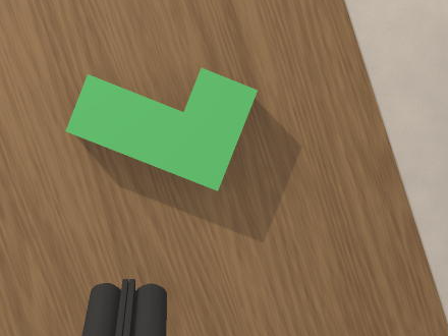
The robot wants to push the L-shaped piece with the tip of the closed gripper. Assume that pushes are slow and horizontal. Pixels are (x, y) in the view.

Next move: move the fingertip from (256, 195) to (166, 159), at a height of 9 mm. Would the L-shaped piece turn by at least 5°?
Yes.
